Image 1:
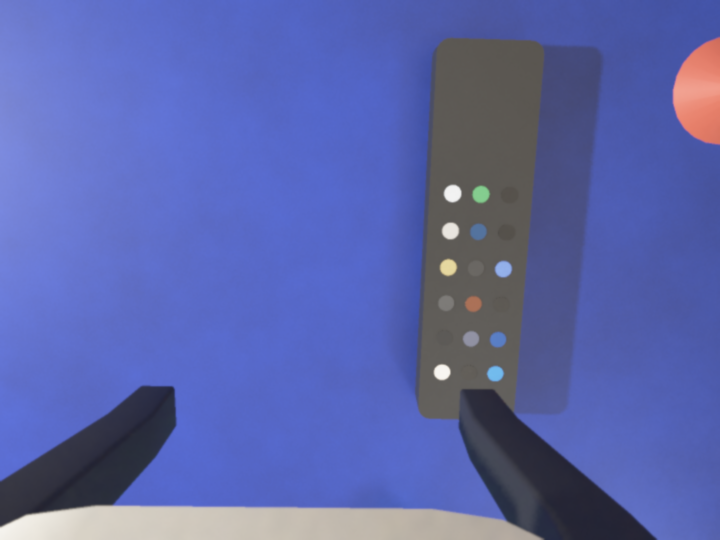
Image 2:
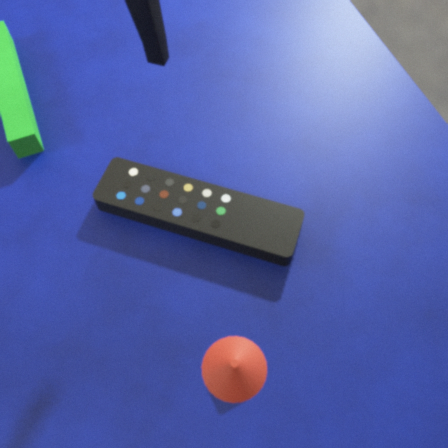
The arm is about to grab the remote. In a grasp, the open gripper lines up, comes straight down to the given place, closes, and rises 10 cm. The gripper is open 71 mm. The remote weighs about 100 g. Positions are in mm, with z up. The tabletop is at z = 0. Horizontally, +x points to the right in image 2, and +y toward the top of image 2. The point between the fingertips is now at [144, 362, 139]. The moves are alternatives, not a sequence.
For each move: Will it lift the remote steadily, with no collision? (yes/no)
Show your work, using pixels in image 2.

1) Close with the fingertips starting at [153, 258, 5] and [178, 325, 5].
Open fingertips: [203, 255] and [234, 183]
Their height above the table: 5 mm
Way in: clear.
The fingers overlap it by 13 mm from their tips.
Width at the pads: 43 mm
Once gripped, the pads press on it head-on.
Weight: about 100 g
Center of mass: [197, 209], 19 mm horizontally from the middle of where it's gripped
The pads can hold that.
Answer: yes

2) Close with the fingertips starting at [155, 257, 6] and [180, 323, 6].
Open fingertips: [205, 256] and [237, 183]
Their height above the table: 6 mm
Way in: clear.
The fingers overlap it by 11 mm from their tips.
Width at the pads: 43 mm
Once gripped, the pads press on it head-on.
Weight: about 100 g
Center of mass: [197, 209], 21 mm horizontally from the middle of where it's gripped
The pads can hold that.
Answer: yes

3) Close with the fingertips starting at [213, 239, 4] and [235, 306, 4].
Open fingertips: [283, 279] and [305, 202]
Their height above the table: 4 mm
Way in: clear.
The fingers overlap it by 13 mm from their tips.
Width at the pads: 43 mm
Once gripped, the pads press on it head-on.
Weight: about 100 g
Center of mass: [197, 209], 81 mm horizontally from the middle of where it's gripped
The pads can hold that.
Answer: yes

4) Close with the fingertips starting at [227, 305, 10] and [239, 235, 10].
Open fingertips: [296, 199] and [318, 280]
Their height above the table: 10 mm
Way in: clear.
The fingers overlap it by 7 mm from their tips.
They only catch its edge, so the first finger pushes it aside.
Answer: no

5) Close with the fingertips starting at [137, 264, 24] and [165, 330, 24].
Open fingertips: [181, 237] and [218, 164]
Their height above the table: 24 mm
Way in: clear.
Between the pads: nothing. They close 6 mm short of it.
Answer: no
